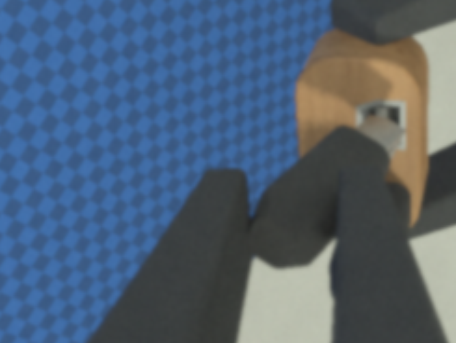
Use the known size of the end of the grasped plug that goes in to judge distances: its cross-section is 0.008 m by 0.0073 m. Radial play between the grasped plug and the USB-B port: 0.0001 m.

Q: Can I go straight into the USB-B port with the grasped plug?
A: No. Swing the grasped plug's rear end 15° right, pivoting on its tip. Turn it 23° counterclockwise, as seen from its rear end. Shift the grasped plug 0.7 mm left and 2.1 mm away from the camera. Then guide it straight in.
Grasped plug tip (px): (381, 136)
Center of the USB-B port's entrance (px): (381, 124)
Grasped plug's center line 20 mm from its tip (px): (337, 179)
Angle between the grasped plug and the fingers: 23°
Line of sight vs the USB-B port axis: 28°
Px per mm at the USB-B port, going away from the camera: 4.6
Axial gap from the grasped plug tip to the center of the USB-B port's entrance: 8.5 mm
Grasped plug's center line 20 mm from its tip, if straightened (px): (365, 190)
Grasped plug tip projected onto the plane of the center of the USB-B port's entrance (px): (387, 116)
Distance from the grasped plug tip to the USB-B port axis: 2.2 mm
